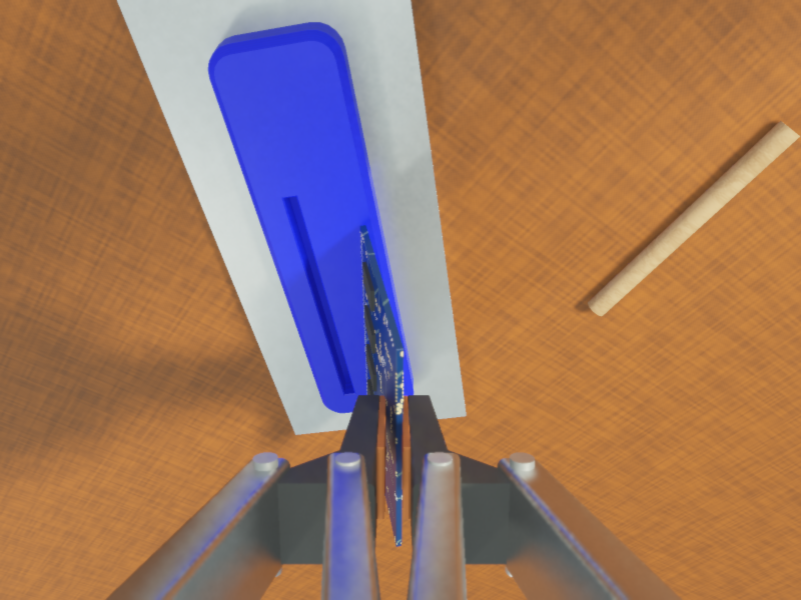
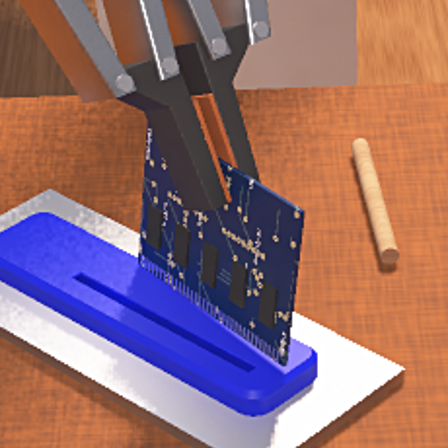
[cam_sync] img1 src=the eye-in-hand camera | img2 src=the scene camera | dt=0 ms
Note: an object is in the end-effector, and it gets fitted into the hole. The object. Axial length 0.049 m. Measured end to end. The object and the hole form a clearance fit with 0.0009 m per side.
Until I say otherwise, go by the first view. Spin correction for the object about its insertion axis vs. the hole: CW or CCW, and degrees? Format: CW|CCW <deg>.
CCW 9
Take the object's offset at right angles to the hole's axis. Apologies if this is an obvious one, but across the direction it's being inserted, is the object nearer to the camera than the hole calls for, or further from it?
further
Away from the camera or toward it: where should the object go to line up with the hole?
Toward it
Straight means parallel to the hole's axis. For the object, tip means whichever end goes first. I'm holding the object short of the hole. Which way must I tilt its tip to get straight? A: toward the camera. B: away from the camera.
A
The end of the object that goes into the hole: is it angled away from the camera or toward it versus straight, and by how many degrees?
Away from the camera, 2°
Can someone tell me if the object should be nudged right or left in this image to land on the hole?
It should be nudged left.
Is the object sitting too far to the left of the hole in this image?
No
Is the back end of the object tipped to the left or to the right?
right
